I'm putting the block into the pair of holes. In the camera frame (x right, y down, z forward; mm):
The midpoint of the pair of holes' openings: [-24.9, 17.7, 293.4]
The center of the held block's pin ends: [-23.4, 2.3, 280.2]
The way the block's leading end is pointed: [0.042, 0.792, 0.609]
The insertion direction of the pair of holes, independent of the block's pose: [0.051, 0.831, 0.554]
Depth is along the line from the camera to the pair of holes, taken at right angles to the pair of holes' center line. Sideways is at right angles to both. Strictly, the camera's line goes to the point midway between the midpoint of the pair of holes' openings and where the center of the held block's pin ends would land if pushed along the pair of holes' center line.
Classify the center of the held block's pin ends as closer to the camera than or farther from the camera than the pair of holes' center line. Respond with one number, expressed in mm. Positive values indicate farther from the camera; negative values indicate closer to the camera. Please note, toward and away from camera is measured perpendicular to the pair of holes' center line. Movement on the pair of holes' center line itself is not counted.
-3
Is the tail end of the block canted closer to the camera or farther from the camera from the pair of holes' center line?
Closer
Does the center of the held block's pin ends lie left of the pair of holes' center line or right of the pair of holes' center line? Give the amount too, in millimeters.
2 mm right
